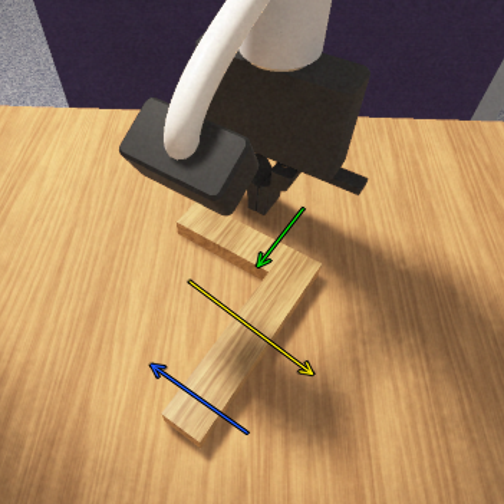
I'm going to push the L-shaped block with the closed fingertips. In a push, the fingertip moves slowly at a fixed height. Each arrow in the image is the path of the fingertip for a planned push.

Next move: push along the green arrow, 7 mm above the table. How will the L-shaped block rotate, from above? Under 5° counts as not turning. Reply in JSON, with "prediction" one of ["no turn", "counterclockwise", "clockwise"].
{"prediction": "no turn"}
